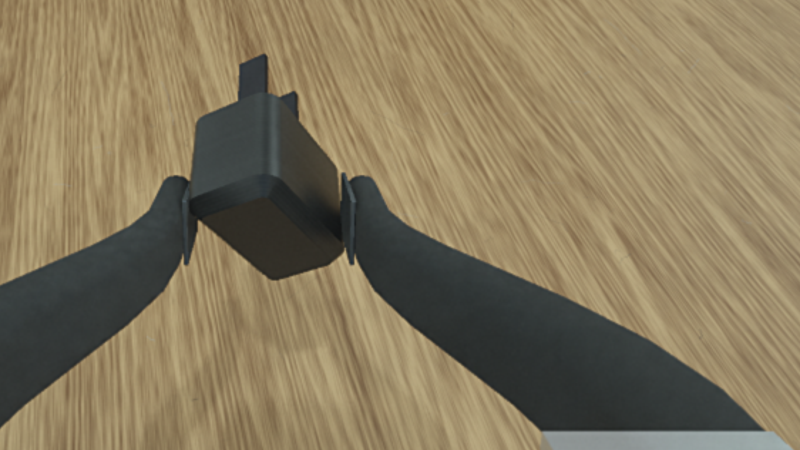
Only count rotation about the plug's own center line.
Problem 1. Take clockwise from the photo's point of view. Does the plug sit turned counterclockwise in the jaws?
yes
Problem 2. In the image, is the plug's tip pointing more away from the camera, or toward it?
away
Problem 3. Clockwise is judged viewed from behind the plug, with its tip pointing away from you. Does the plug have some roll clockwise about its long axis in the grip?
no
